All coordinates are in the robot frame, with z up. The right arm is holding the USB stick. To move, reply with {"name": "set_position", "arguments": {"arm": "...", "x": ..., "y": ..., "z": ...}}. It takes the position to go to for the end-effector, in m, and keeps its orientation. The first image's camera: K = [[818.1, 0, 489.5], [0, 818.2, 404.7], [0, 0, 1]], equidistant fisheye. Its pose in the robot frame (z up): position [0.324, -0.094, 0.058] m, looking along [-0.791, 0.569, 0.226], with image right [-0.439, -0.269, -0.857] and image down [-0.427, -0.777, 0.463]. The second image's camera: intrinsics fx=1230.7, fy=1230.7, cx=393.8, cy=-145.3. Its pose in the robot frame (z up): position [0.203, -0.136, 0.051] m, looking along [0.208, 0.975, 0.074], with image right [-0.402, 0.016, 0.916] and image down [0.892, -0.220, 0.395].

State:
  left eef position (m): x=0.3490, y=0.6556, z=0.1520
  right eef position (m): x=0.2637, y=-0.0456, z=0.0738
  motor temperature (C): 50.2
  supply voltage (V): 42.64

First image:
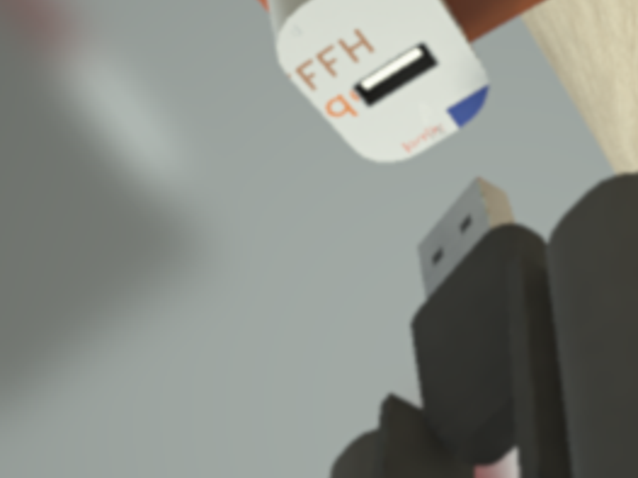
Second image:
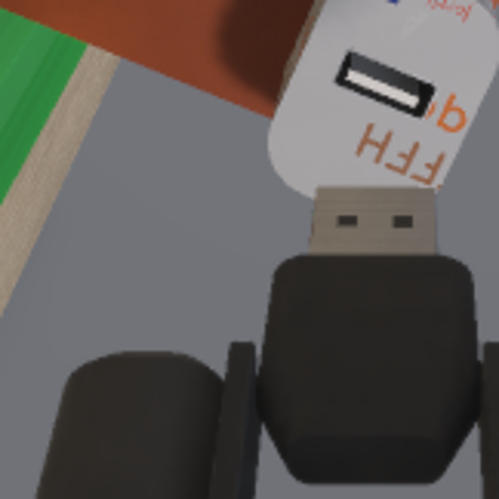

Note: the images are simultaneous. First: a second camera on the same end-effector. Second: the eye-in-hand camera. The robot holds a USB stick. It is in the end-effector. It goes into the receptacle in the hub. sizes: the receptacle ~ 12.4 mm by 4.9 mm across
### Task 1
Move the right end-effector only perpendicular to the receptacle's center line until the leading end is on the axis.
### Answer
{"name": "set_position", "arguments": {"arm": "right", "x": 0.2638, "y": -0.0456, "z": 0.0746}}
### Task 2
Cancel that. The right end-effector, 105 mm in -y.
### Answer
{"name": "set_position", "arguments": {"arm": "right", "x": 0.2637, "y": -0.1506, "z": 0.0738}}
